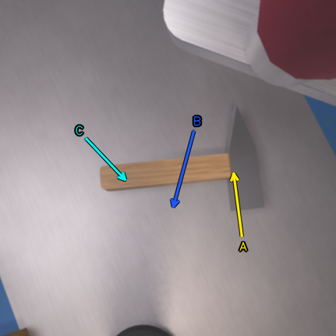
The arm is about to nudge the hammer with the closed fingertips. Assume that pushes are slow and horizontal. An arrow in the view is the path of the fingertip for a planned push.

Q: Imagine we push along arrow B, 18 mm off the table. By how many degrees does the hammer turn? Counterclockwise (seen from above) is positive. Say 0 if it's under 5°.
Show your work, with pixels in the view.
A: The push goes from [193, 131] to [173, 206].
In the view, it goes mostly down.
The center of mass is at [235, 168].
The push's line passes left of the center of mass.
Pushing down, left of the center of mass, turns it counterclockwise.
Answer: 45
